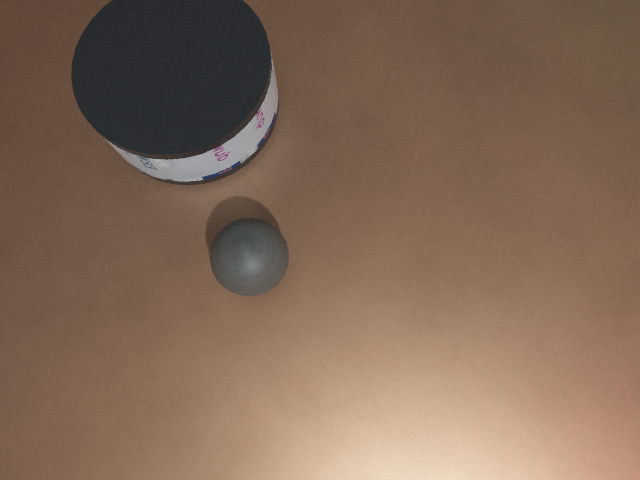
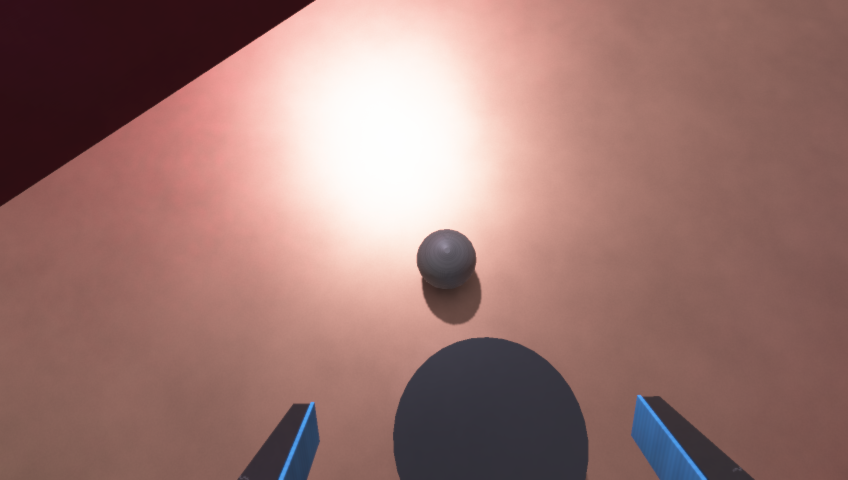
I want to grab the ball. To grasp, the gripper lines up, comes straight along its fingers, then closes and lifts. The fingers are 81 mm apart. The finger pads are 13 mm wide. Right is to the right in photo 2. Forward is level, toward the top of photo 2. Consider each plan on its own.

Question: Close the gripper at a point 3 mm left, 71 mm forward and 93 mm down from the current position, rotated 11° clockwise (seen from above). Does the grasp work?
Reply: Yes

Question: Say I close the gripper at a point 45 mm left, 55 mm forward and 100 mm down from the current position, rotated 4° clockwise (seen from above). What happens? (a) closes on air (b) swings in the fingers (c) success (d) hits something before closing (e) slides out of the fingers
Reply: d

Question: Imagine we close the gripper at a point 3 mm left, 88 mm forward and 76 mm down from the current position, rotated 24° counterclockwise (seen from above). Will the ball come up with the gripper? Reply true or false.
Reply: false

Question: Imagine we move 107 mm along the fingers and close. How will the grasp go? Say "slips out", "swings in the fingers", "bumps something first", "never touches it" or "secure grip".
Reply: slips out

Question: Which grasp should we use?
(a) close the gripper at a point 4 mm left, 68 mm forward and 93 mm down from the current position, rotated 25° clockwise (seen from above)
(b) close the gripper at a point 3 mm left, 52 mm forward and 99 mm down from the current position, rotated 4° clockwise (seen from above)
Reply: (a)

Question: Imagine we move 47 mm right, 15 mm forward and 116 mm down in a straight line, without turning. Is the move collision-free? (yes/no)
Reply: no
